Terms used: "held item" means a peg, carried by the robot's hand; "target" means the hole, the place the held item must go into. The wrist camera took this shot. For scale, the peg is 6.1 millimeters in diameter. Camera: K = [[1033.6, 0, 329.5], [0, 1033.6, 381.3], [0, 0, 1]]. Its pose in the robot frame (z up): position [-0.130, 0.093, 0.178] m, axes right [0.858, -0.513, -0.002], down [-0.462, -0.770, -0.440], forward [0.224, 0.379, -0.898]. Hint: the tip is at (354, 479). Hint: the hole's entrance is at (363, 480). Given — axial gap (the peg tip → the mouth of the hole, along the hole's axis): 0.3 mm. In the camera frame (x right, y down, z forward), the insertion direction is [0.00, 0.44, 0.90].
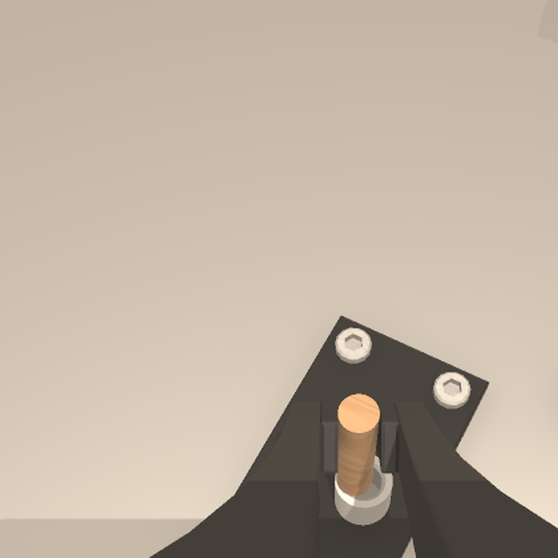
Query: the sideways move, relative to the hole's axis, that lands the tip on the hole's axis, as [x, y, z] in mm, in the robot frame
[1.3, -0.9, 0.0]

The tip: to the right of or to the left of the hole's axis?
left

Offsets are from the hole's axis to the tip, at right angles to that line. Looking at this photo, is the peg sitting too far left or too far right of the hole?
It's sitting too far left.

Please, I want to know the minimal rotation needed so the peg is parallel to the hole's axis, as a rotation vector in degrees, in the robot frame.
[-2, 1, 0]

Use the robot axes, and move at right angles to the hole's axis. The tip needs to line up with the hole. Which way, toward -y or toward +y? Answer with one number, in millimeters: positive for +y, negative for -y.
-0.9

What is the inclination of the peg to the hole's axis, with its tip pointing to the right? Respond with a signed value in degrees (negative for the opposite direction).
0

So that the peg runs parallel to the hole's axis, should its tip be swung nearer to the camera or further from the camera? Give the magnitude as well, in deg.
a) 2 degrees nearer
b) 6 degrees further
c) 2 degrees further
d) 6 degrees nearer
a

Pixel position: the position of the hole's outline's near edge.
(362, 497)

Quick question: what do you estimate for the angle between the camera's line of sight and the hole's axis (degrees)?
21 degrees

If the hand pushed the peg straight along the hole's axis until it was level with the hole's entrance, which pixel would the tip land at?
(354, 479)

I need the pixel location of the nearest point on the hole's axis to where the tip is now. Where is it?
(363, 479)

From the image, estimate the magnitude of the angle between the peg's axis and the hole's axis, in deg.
2 degrees
